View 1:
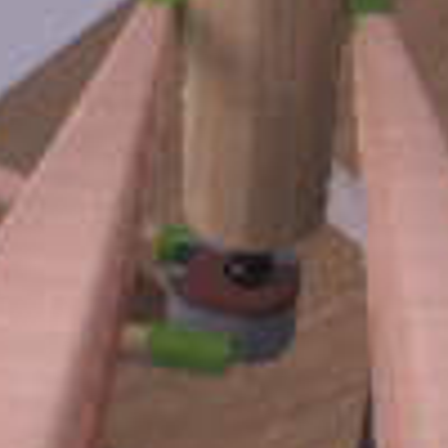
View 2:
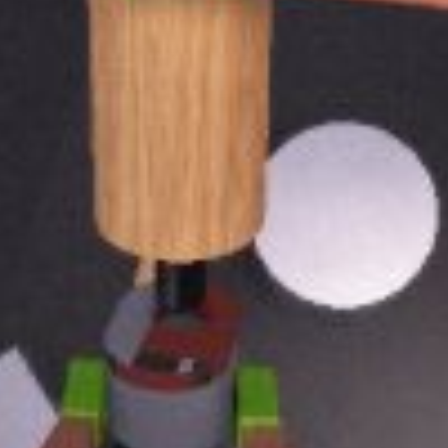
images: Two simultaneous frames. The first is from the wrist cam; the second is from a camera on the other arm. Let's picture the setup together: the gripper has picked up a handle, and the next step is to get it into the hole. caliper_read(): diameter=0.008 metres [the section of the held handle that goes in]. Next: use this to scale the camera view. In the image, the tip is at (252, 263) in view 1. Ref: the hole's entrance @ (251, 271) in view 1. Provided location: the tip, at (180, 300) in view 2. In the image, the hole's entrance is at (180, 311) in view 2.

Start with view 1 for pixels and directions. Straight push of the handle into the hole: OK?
Yes. It's lined up and straight, so push it straight in.
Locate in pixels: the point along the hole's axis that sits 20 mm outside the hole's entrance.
(255, 195)
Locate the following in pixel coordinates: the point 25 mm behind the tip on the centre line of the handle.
(257, 165)
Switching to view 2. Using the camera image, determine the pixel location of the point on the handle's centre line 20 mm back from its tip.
(180, 190)
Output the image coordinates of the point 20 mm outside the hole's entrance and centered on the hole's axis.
(180, 203)
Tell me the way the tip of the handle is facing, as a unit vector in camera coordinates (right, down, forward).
[0.01, 0.92, 0.40]
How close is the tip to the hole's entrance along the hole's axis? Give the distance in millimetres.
2.2 mm
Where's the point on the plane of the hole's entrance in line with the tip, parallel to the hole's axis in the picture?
(180, 311)
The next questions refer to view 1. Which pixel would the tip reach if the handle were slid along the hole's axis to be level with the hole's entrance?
(251, 271)
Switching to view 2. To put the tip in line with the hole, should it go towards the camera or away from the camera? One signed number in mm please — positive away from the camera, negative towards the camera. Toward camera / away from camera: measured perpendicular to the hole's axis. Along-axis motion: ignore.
-0.1
